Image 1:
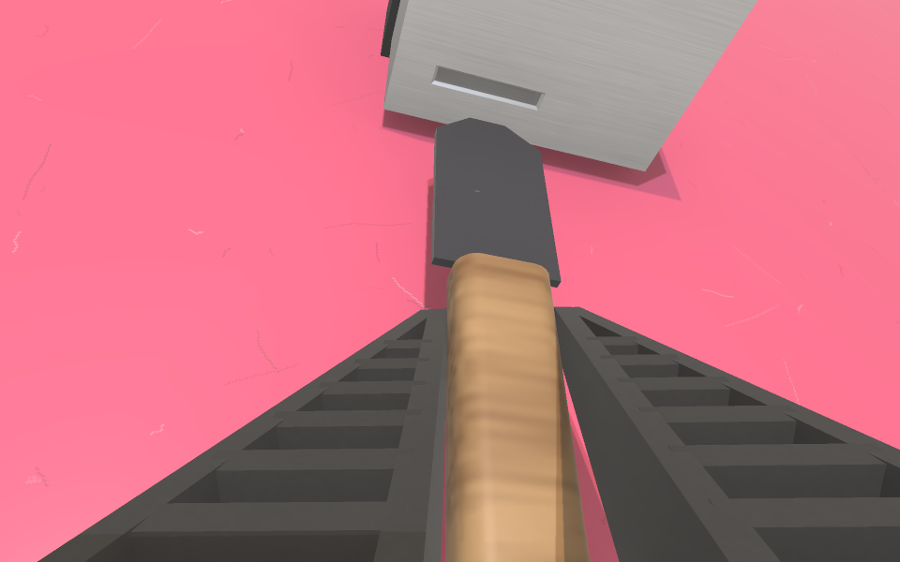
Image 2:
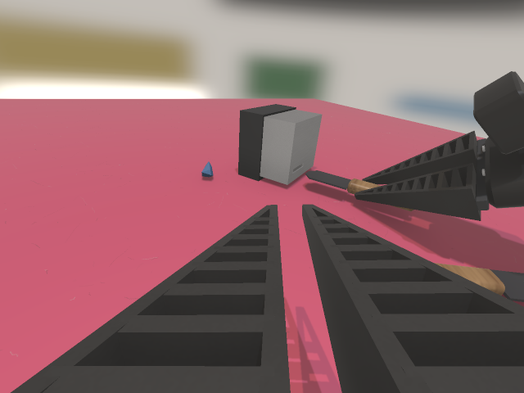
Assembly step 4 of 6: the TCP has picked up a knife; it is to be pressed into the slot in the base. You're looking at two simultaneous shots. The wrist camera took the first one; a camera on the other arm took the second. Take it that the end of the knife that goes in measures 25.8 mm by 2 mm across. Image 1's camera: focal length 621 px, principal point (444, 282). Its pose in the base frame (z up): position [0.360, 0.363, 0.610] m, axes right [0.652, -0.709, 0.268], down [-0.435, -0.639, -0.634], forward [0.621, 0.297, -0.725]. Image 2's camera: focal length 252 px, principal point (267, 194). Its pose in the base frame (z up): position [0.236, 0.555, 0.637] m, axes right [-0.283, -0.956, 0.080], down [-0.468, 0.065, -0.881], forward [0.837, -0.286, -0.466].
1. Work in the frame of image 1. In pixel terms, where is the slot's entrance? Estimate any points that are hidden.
(488, 88)
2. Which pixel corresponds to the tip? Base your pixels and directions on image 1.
(486, 123)
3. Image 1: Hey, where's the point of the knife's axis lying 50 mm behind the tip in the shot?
(497, 274)
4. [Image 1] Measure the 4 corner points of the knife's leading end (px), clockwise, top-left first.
(469, 117), (504, 125), (503, 129), (468, 120)
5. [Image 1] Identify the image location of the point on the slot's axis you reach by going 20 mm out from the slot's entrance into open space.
(492, 135)
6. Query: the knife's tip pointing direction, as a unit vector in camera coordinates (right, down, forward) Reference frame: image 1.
[0.00, -0.75, 0.66]
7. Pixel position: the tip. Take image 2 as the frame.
(307, 172)
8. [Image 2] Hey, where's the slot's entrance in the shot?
(298, 167)
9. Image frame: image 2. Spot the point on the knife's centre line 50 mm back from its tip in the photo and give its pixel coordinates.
(349, 185)
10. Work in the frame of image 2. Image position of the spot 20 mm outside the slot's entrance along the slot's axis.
(314, 172)
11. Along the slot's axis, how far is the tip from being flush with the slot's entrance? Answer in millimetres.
11.4 mm
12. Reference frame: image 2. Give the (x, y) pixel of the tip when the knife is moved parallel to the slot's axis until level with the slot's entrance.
(298, 170)
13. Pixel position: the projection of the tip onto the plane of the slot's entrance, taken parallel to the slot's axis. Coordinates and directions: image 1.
(485, 97)
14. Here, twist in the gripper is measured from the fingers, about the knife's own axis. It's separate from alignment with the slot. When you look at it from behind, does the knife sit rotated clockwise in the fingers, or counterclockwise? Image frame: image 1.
clockwise
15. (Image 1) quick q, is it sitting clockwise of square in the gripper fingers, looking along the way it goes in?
yes
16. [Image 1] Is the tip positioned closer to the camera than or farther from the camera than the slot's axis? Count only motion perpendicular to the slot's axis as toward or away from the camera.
Farther
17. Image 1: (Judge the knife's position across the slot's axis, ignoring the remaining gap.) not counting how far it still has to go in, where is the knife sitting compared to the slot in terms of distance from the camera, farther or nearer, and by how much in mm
farther, 2.5 mm
